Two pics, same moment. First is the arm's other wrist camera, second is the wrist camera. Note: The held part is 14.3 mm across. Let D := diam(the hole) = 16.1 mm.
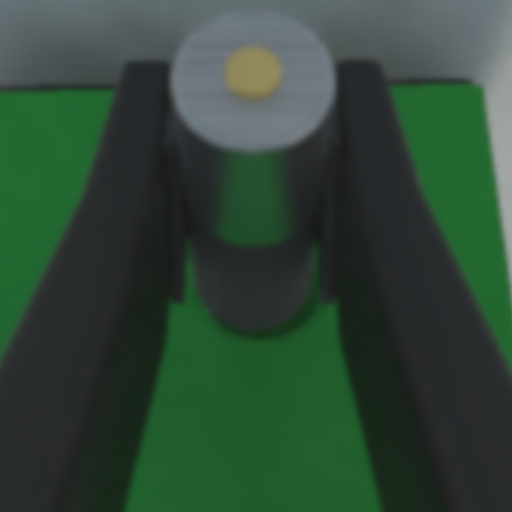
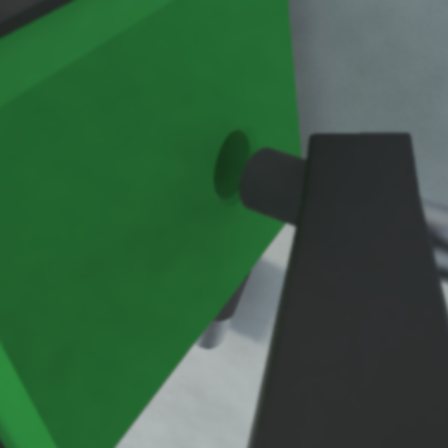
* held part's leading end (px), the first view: (252, 275)
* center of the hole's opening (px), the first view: (261, 277)
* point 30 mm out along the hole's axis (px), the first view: (262, 151)
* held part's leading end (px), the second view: (258, 177)
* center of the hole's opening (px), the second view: (237, 165)
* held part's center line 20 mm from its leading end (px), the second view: (336, 205)
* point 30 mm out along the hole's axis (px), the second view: (359, 196)
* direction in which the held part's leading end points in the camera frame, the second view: [-0.86, -0.29, 0.42]
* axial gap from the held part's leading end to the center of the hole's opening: 7.6 mm
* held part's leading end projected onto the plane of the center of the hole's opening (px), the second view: (228, 170)
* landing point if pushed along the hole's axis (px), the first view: (252, 302)

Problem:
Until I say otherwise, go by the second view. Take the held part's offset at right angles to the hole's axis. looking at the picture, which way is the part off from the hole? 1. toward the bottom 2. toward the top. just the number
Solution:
1

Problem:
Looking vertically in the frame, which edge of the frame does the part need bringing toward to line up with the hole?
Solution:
The top edge

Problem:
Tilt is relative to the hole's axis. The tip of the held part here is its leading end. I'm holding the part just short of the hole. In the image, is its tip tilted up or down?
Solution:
Up

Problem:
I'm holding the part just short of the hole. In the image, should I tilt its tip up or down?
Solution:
Down

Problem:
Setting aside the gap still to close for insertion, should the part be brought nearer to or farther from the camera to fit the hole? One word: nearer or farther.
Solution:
farther

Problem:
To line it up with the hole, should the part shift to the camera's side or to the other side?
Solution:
the other side

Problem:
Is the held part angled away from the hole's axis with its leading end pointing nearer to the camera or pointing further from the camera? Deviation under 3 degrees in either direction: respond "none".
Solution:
further
